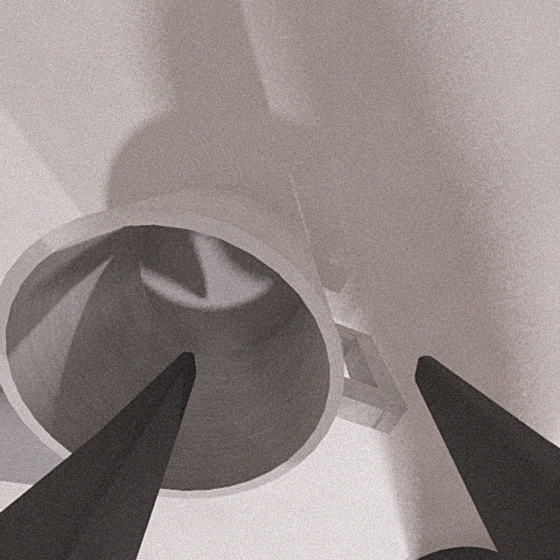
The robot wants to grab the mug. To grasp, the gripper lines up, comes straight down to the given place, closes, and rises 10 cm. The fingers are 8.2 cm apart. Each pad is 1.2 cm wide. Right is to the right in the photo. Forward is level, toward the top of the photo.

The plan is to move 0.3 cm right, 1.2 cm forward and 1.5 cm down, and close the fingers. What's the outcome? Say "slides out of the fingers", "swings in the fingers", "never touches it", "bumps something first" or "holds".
holds

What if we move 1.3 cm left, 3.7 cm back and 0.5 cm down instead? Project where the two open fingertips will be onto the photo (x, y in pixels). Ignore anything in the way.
(177, 427) and (367, 430)
